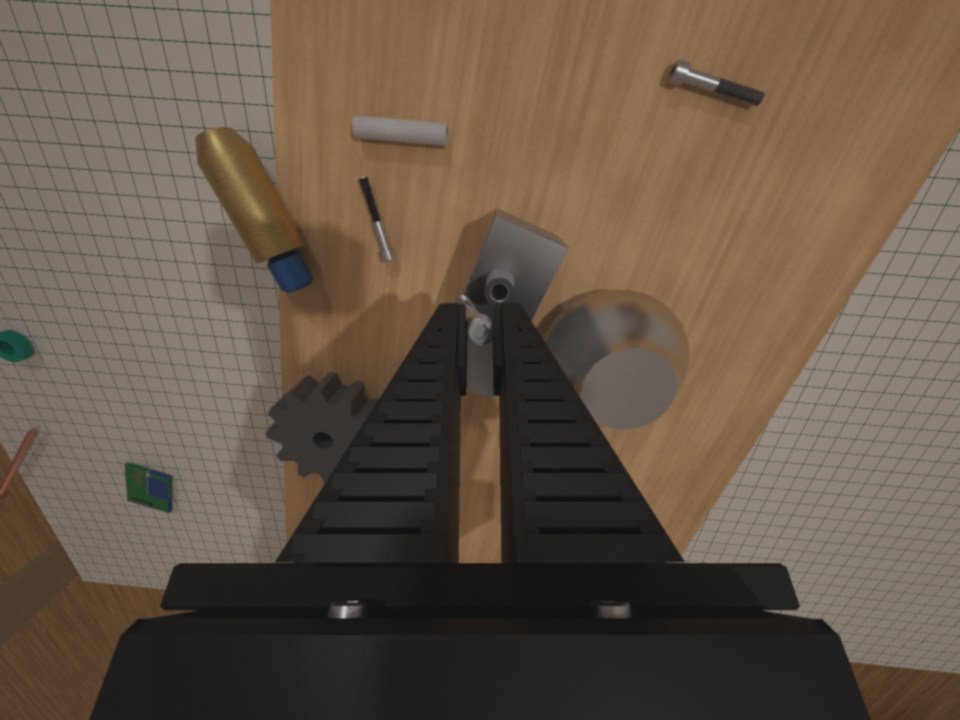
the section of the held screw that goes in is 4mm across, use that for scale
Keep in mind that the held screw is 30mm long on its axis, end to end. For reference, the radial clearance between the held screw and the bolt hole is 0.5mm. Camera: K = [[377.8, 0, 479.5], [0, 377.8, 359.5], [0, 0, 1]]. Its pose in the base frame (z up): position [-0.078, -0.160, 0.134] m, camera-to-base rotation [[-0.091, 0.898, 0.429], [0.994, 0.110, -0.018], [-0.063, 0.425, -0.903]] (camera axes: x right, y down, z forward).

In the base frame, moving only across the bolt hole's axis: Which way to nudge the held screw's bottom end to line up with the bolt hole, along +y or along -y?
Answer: +y

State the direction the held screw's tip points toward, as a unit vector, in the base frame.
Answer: [0.09, -0.23, -0.97]

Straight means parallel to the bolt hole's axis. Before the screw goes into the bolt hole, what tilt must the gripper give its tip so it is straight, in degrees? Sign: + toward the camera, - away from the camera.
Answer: +7°

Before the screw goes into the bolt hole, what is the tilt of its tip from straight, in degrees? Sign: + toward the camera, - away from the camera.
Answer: -7°

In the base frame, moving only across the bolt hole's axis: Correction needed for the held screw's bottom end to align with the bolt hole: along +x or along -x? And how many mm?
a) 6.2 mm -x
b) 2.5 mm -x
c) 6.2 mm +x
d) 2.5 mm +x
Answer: b

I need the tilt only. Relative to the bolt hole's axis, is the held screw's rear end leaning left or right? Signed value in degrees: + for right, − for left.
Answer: 13

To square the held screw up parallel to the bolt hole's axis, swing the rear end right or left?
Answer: Left

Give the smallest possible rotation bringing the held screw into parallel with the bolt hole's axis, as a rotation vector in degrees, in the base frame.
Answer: [13, 5, 0]

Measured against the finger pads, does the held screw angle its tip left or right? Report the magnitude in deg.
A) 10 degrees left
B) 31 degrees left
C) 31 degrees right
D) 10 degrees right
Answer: A

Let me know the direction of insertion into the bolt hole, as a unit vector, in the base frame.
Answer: [0.00, 0.00, -1.00]

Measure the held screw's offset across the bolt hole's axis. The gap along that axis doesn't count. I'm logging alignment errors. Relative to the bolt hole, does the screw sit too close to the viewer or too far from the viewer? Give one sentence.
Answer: It sits too far from the viewer.

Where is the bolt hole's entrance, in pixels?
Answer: (499,292)

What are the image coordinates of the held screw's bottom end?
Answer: (462,302)

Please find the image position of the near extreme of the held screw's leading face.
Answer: (463,295)

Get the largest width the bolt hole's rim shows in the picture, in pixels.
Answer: 17 px

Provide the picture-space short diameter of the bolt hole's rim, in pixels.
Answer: 16 px

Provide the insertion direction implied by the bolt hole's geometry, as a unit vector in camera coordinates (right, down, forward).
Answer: [0.06, -0.43, 0.90]

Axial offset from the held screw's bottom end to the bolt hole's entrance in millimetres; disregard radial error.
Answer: 5.2 mm

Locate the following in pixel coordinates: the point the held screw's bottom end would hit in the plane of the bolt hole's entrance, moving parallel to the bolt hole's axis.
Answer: (464,297)

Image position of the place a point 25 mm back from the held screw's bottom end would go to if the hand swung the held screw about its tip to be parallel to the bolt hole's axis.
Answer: (450,334)
